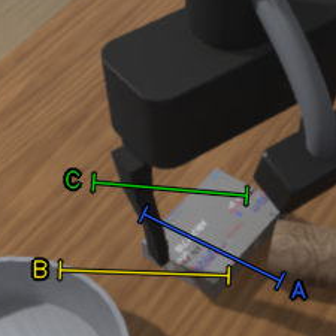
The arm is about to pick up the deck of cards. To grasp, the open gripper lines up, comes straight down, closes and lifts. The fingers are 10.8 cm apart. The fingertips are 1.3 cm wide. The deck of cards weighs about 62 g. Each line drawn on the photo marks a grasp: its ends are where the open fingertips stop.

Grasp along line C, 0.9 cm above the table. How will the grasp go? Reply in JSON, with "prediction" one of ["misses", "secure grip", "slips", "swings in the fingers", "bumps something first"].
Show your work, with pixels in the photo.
Open fingertips: (93, 182) and (246, 195)
Way in: a finger hits the deck of cards at (246, 195).
Answer: {"prediction": "bumps something first"}
